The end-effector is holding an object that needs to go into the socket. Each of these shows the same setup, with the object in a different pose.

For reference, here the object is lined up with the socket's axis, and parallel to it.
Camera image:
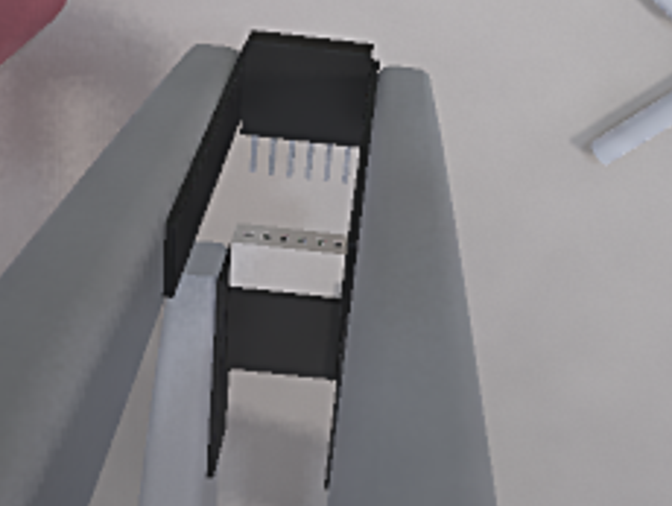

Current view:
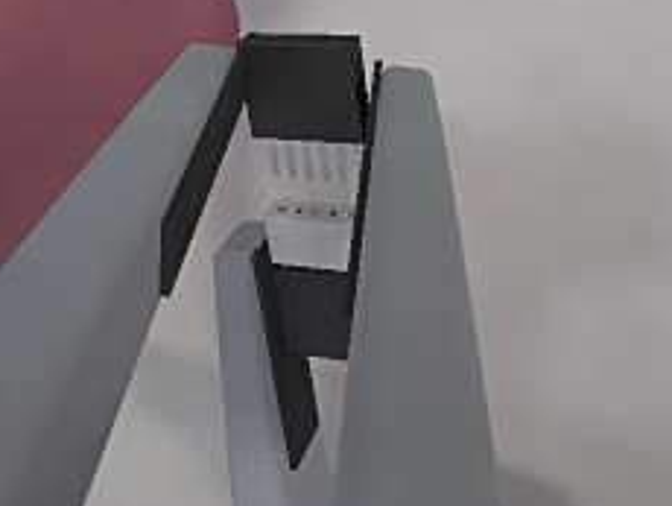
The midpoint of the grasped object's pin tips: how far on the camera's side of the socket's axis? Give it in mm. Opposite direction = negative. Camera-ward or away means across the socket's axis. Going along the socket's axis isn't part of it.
0
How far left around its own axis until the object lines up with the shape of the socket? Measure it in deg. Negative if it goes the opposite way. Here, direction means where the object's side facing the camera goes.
0
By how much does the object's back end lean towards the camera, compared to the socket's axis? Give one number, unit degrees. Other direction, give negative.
0
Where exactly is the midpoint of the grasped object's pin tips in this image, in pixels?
(318, 179)
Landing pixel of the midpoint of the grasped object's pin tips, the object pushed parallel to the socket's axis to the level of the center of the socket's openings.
(324, 212)
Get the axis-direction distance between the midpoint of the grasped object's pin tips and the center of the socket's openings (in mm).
5

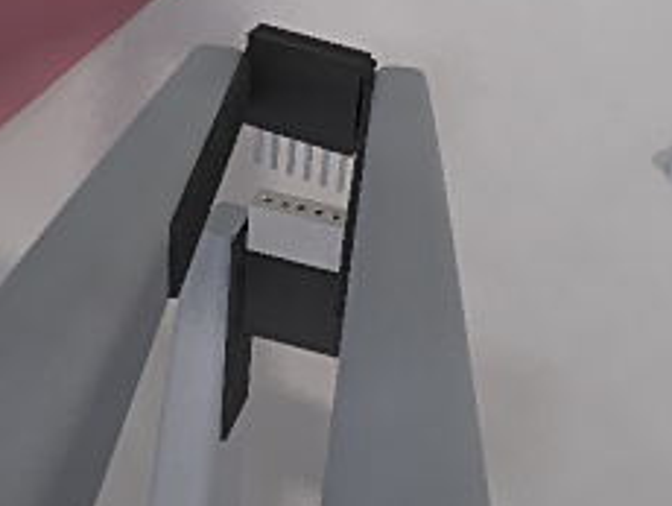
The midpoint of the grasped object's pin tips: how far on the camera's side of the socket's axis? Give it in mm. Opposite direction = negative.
+1
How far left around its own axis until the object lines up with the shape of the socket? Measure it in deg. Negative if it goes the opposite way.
-7
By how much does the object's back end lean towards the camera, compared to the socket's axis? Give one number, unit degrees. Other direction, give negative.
0
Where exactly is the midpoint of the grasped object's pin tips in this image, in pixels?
(298, 176)
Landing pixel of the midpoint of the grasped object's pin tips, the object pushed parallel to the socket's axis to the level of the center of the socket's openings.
(295, 212)
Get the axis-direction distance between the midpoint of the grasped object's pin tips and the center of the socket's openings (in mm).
6

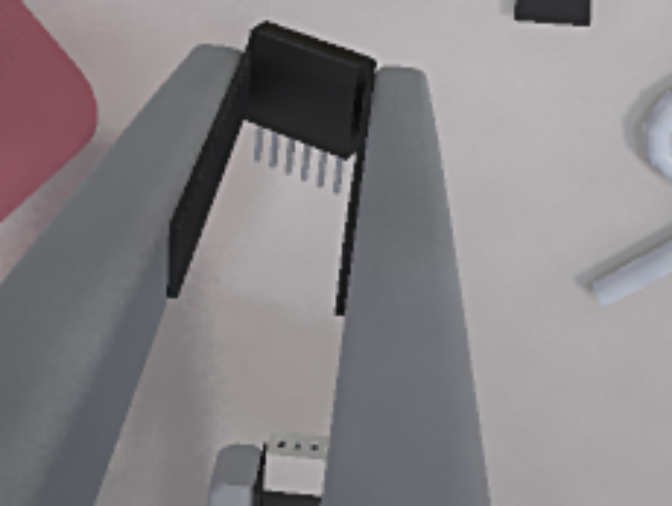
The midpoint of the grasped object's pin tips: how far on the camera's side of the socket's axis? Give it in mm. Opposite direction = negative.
-1
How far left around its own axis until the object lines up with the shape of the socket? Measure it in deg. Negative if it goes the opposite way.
-24
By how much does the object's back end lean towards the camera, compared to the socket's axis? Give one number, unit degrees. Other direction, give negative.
0
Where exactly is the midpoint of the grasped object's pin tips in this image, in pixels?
(296, 176)
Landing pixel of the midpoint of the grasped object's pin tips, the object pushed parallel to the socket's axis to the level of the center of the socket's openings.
(273, 436)
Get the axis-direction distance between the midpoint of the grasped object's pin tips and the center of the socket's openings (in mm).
48

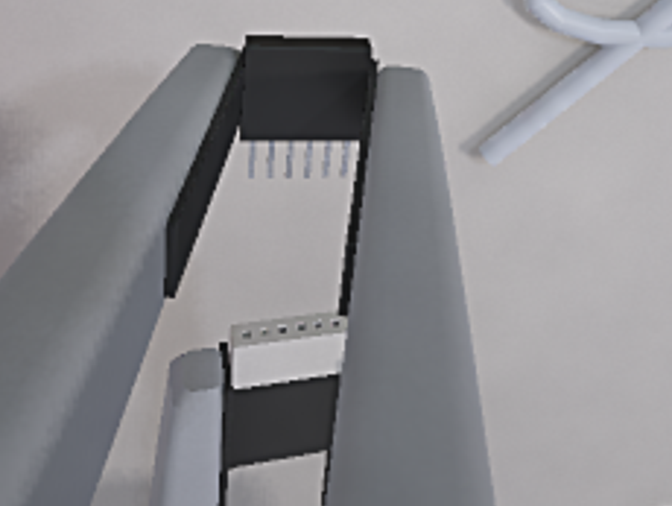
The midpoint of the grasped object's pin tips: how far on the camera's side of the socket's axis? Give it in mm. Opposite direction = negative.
-5
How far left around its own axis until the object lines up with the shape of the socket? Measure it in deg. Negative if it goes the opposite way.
-6
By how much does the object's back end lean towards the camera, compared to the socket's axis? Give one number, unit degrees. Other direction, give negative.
0
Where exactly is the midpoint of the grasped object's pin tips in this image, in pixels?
(297, 176)
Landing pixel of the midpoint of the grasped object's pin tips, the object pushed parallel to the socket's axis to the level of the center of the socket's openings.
(286, 303)
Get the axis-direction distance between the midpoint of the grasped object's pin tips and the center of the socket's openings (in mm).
22
